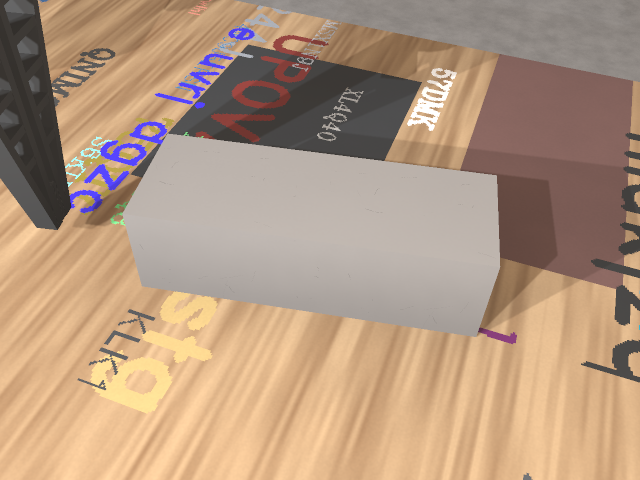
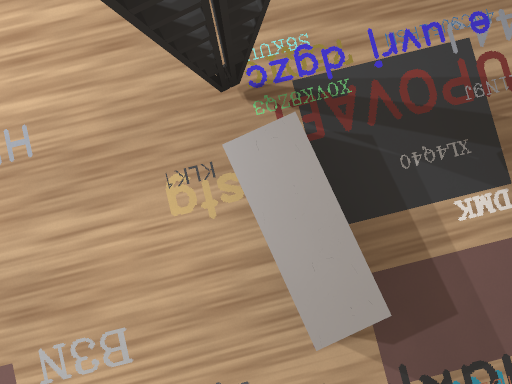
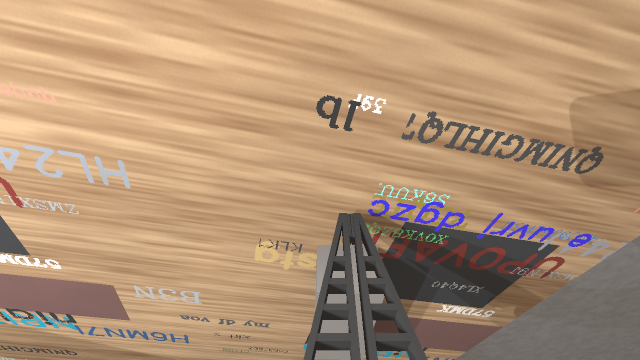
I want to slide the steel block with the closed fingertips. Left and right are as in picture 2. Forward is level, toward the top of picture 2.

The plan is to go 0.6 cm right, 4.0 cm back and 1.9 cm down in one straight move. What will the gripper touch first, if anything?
The table
